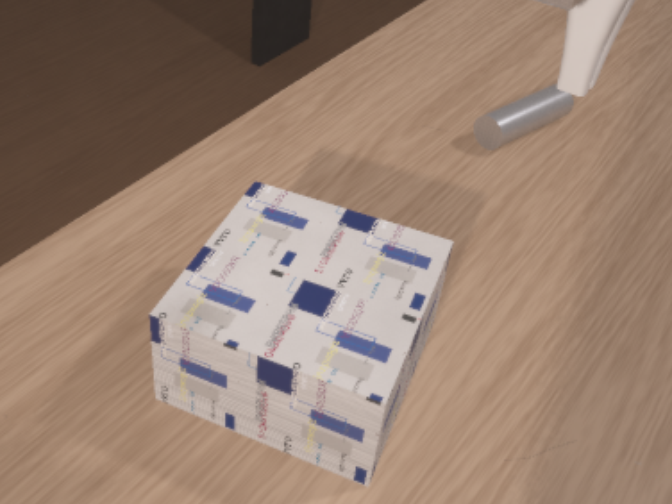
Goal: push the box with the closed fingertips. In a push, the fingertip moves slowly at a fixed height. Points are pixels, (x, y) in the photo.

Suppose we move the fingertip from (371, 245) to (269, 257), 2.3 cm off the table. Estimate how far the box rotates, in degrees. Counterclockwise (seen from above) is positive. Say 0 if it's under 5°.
25
